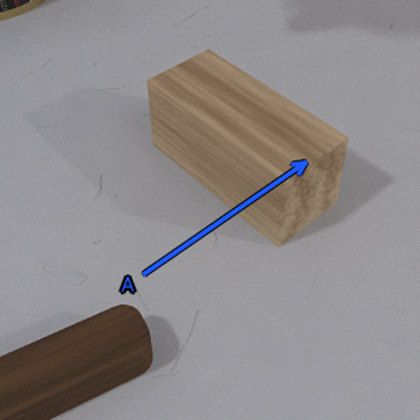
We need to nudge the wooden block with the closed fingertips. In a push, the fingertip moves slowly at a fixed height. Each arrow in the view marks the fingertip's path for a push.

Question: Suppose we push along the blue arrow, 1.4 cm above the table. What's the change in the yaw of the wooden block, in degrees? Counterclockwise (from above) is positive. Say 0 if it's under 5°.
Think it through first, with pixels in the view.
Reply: The push goes from (144, 273) to (305, 162).
In the view, it goes mostly right.
The center of mass is at (241, 141). Projected to the push's height, it's at (240, 147).
The push's line passes below the center of mass.
Pushing right, below the center of mass, turns it counterclockwise.
Answer: 47
